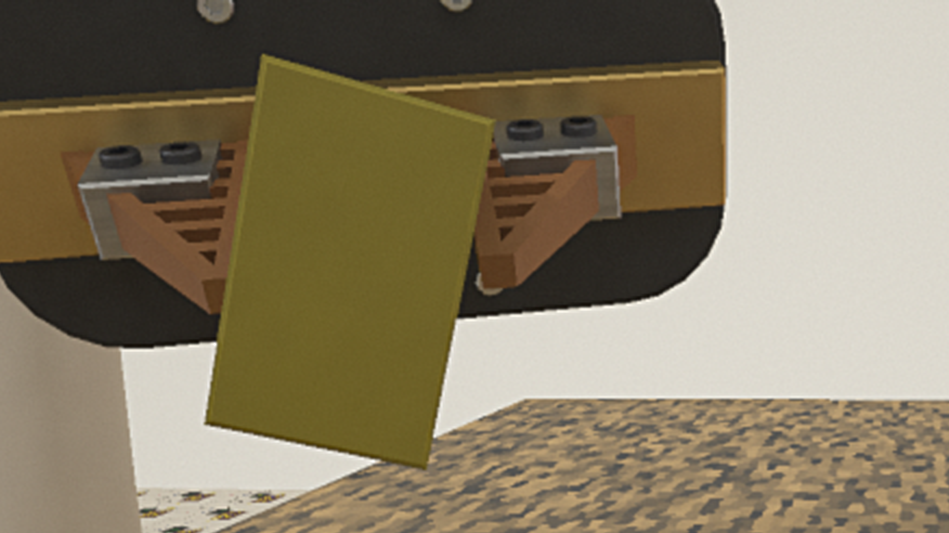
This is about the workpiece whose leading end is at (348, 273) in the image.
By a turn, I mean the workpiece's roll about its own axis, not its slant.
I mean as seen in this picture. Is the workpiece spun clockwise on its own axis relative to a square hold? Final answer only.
Yes
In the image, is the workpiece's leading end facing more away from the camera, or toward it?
Toward
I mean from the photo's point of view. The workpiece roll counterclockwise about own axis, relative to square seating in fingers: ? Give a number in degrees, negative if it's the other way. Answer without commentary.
-19
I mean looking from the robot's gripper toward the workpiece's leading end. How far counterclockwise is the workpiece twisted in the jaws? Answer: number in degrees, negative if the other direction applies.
19
